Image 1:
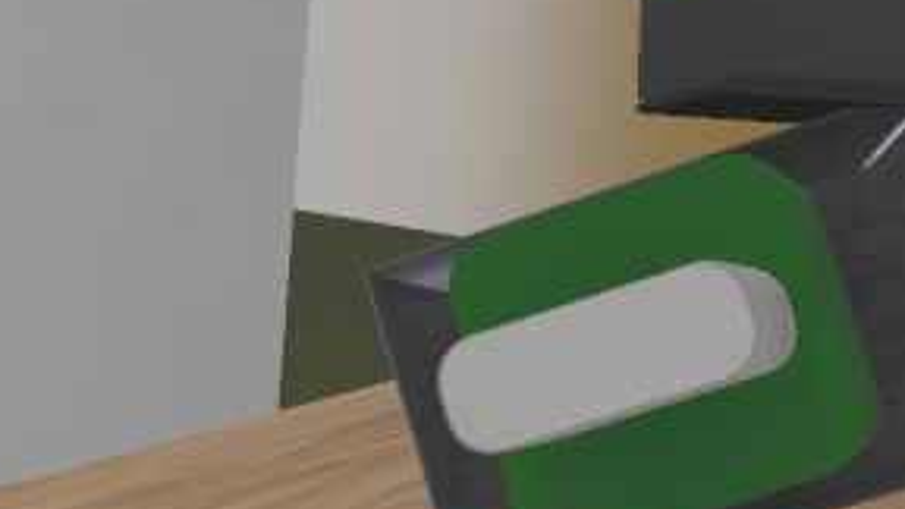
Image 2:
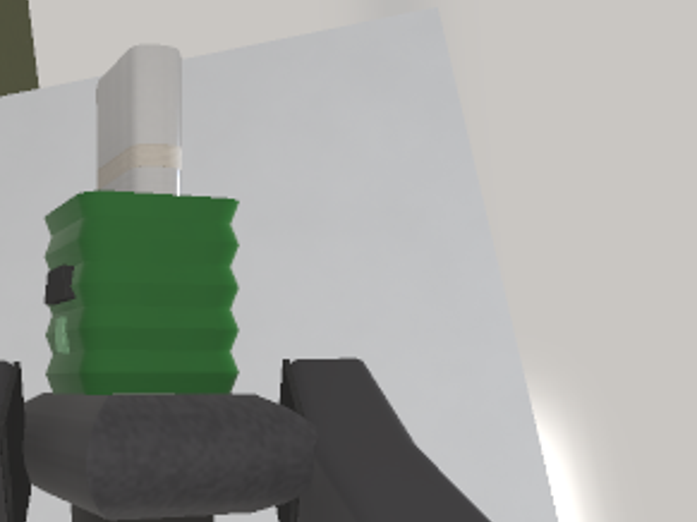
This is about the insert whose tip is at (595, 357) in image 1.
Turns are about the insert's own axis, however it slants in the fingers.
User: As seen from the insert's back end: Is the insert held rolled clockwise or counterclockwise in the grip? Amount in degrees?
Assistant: Clockwise, 20.0 degrees
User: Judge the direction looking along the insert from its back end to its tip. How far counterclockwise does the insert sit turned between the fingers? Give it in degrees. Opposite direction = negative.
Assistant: -20.0
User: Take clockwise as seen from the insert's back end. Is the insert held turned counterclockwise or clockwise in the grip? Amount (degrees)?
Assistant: Clockwise, 20.0 degrees
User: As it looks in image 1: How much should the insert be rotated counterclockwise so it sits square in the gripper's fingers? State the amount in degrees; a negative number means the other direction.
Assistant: -20.0
